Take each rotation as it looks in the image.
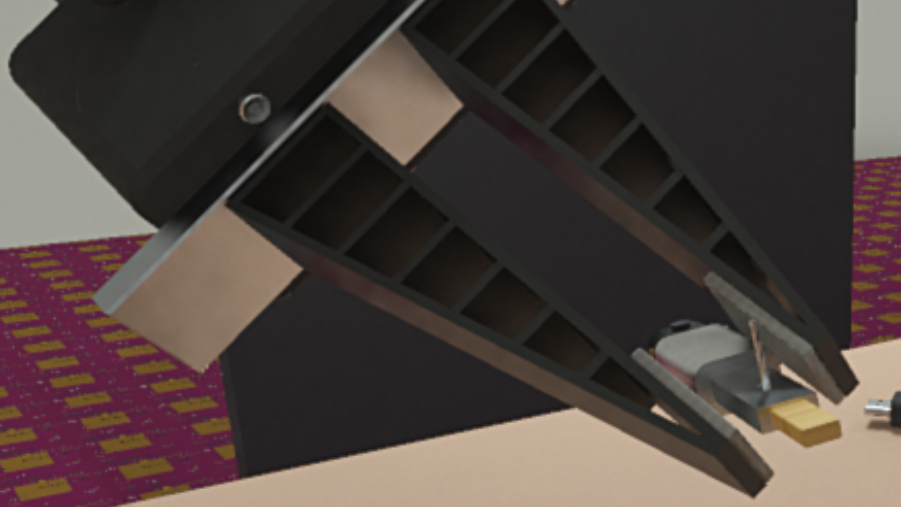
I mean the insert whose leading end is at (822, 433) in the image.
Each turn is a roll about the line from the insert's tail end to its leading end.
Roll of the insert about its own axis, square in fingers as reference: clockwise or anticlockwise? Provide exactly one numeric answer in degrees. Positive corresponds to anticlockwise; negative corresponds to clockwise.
-32

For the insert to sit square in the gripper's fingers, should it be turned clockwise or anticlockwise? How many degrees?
anticlockwise, 32°

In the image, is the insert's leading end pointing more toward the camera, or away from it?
toward
